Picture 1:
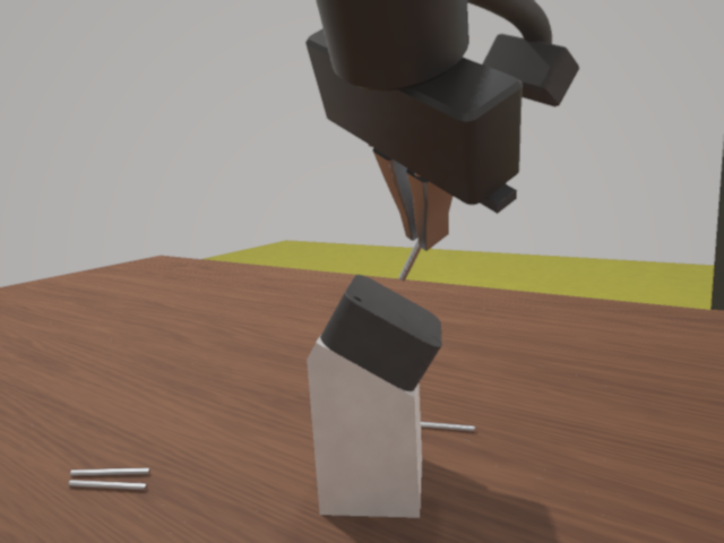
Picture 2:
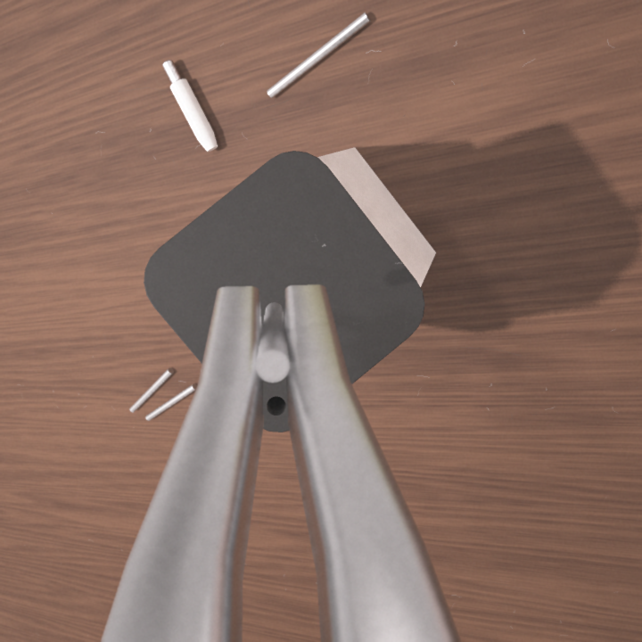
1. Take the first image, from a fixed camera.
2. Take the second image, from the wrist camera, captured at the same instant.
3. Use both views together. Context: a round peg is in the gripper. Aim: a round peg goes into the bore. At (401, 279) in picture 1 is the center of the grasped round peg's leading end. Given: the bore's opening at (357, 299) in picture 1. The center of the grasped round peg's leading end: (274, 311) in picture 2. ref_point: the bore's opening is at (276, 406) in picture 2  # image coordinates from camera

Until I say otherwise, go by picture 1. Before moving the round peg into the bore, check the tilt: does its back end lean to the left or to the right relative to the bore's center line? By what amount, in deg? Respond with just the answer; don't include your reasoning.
3° left

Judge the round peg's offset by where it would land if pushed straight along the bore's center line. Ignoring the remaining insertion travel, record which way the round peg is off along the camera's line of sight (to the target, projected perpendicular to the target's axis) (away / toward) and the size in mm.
Away, 21.7 mm

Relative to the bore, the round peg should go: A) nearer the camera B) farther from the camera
A

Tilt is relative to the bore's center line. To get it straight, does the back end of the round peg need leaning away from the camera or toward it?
Away from the camera

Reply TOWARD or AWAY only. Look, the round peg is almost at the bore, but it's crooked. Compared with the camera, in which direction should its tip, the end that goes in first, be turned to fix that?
TOWARD

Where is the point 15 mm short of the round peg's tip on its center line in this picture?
(413, 256)

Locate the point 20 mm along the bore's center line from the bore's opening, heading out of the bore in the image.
(375, 267)

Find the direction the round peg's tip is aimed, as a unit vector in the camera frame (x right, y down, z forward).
[-0.41, 0.86, 0.31]

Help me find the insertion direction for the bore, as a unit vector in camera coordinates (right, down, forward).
[-0.47, 0.85, 0.25]

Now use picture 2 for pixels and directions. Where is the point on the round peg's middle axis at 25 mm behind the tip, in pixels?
(273, 328)

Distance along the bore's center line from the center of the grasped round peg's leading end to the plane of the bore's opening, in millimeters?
16.5 mm

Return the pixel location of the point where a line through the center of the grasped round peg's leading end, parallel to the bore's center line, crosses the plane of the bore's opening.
(274, 308)

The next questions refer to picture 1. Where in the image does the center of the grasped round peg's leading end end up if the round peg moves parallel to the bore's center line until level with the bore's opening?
(387, 303)

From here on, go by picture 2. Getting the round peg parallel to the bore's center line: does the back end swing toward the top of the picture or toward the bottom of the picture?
Up

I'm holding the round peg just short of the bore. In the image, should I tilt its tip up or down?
Down
